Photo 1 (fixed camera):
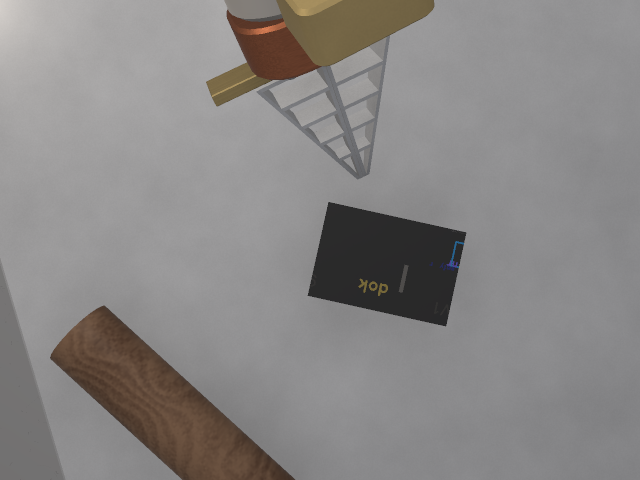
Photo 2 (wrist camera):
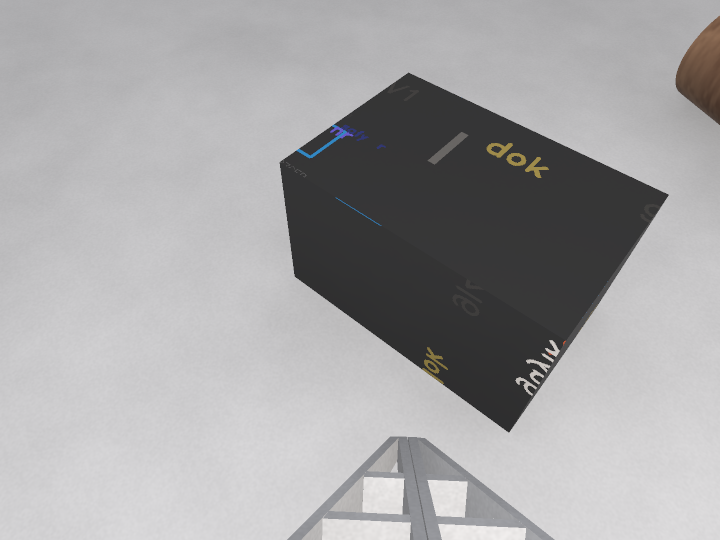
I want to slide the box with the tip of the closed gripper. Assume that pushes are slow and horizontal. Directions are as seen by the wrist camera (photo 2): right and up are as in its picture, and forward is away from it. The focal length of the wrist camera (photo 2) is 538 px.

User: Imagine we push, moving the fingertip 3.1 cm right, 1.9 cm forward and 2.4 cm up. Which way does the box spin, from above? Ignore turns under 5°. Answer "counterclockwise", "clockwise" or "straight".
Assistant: counterclockwise

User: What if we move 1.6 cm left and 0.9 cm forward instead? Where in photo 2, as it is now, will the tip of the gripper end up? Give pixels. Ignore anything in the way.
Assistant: (332, 434)
